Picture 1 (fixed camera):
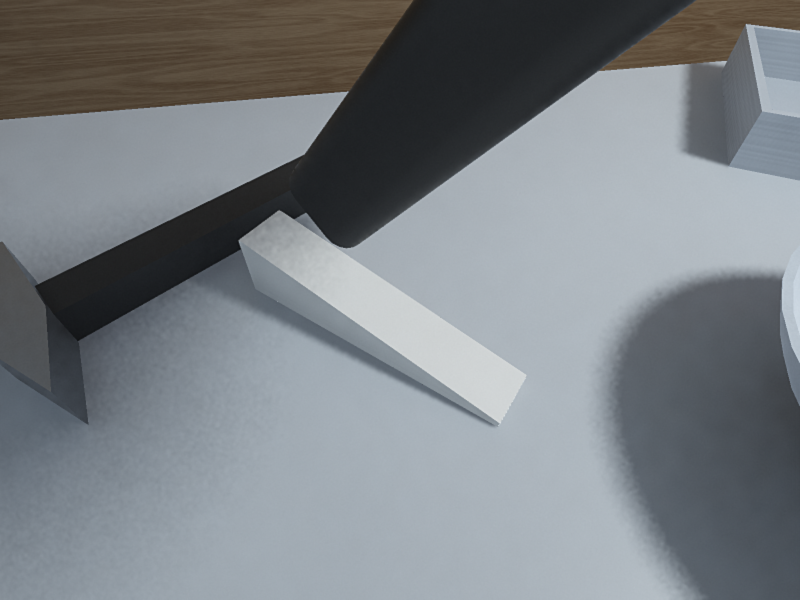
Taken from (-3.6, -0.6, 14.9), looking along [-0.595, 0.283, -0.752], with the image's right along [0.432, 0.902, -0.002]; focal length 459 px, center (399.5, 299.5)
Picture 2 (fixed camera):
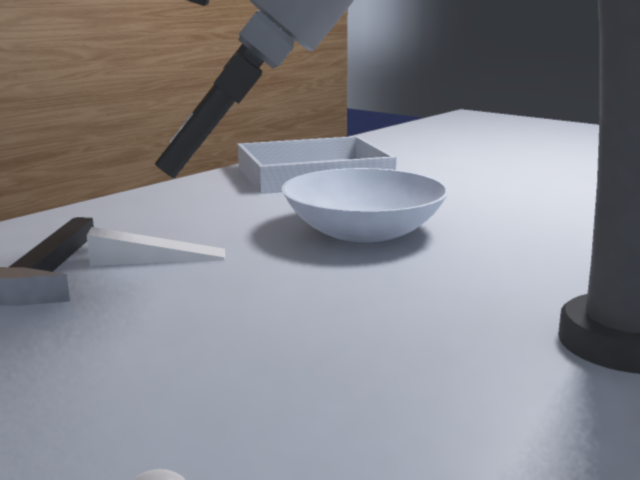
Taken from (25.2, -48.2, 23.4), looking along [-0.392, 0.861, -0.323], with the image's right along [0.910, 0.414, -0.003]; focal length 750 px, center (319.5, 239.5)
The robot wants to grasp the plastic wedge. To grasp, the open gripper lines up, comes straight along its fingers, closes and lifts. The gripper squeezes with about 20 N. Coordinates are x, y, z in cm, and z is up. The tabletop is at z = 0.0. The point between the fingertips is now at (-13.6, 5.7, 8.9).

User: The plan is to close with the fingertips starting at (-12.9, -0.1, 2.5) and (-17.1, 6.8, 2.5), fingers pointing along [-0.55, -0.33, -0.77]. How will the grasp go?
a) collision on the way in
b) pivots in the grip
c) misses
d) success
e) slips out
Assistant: c
